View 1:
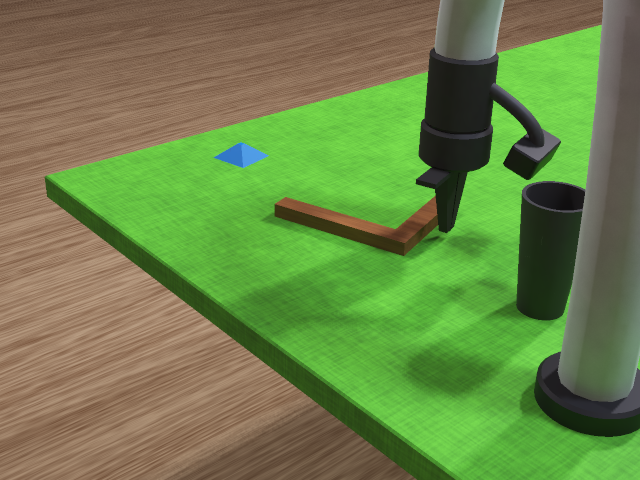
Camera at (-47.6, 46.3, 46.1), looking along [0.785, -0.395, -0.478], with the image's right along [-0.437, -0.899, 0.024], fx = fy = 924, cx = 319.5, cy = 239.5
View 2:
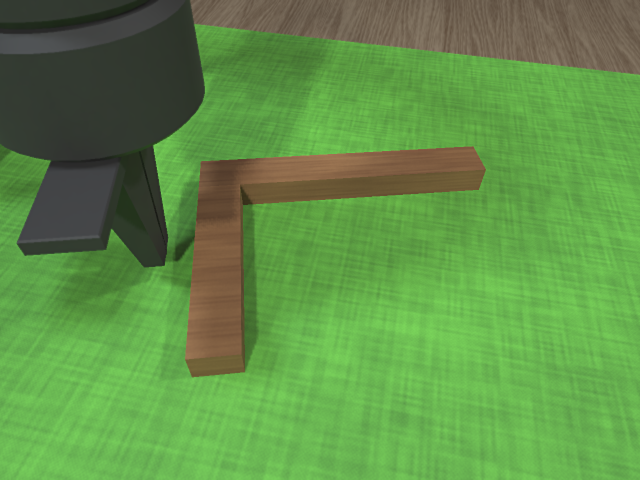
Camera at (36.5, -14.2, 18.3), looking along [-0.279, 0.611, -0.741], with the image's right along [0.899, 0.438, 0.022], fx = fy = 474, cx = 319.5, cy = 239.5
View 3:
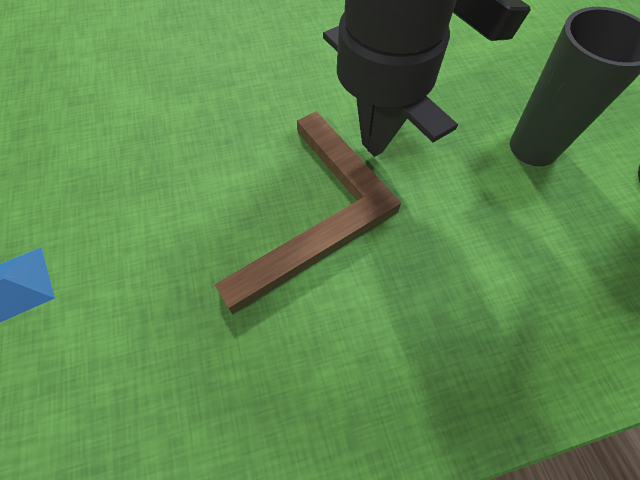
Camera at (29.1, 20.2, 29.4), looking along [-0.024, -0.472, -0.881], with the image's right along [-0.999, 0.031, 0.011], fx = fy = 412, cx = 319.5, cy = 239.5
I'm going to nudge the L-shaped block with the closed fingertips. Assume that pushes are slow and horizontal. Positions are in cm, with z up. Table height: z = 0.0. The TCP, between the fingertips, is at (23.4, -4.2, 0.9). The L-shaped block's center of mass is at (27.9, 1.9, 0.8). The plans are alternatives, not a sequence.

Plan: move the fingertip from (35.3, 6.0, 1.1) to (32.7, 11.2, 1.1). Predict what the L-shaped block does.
It slides, and turns counterclockwise by about 20° (seen from above).

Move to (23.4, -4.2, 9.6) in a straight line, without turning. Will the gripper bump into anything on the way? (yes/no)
no

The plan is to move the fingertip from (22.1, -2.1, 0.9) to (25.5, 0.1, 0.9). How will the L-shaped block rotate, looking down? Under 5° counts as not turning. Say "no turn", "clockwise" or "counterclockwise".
no turn
